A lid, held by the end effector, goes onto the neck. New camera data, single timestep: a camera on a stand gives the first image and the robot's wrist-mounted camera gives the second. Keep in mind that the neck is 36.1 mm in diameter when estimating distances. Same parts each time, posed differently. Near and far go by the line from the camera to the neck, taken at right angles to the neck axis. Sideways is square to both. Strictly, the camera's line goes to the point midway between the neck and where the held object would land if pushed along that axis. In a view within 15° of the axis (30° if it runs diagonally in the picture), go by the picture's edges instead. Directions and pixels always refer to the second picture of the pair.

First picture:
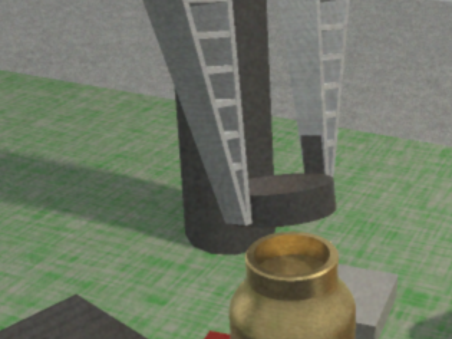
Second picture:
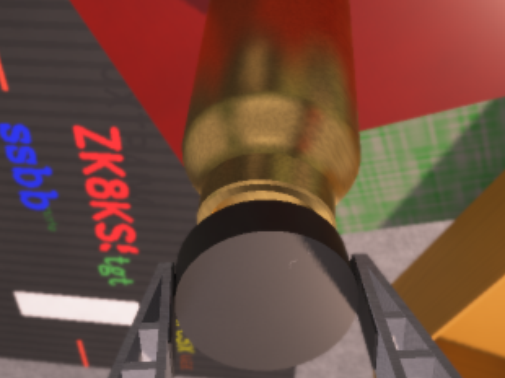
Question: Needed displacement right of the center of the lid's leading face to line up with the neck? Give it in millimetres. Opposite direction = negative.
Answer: +0.3
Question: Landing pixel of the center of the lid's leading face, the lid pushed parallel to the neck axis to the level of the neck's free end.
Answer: (265, 217)
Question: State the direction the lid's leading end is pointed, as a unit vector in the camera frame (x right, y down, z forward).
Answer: [0.01, -0.45, 0.89]

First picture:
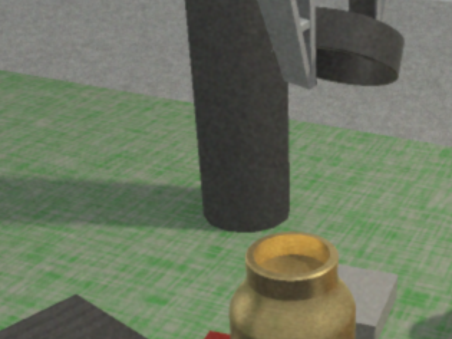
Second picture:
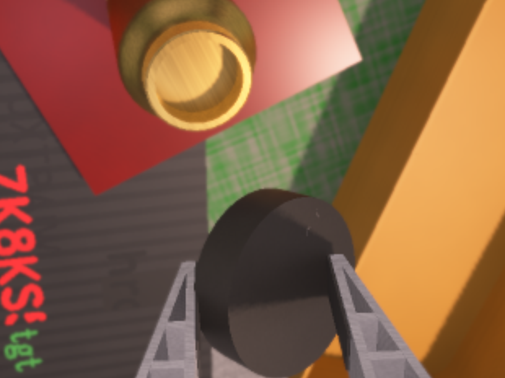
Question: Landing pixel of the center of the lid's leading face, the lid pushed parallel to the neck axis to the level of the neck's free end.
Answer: (204, 135)
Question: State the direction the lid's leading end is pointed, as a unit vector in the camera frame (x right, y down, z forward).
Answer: [-0.62, -0.07, 0.78]

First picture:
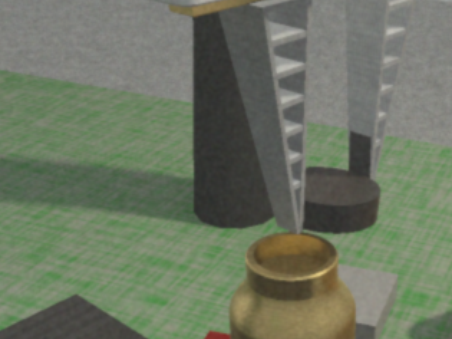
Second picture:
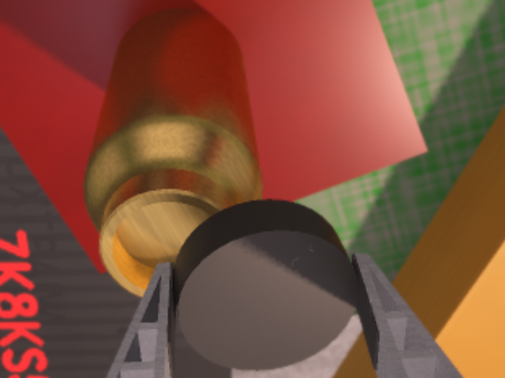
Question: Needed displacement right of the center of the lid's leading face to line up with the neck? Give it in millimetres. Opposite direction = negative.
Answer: -21.6
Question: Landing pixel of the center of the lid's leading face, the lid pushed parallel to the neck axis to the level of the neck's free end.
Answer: (255, 245)
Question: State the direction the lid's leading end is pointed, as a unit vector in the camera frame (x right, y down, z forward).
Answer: [-0.11, -0.44, 0.89]
